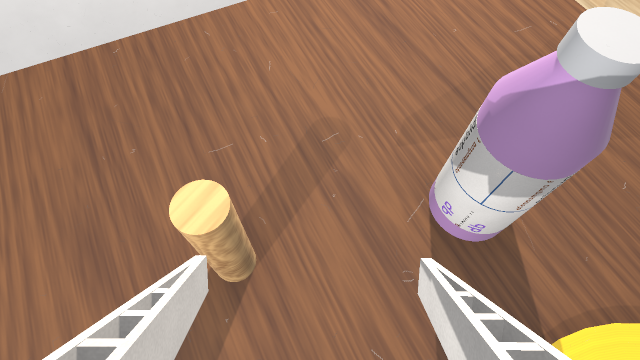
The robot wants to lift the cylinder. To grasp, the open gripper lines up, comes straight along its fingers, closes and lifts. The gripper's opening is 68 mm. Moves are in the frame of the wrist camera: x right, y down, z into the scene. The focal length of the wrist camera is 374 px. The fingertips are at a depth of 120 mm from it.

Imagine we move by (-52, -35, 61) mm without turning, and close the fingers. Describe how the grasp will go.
It slips out as the fingers close.

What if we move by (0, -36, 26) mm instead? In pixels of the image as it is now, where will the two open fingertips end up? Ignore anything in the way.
(227, 165) and (401, 167)

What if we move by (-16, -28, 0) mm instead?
(157, 186) and (369, 189)

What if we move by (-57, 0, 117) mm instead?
(172, 227) and (280, 228)

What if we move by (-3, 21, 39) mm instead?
(227, 300) and (387, 302)

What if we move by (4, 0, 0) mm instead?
(219, 273) and (430, 275)

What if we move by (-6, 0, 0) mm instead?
(190, 273) and (401, 275)
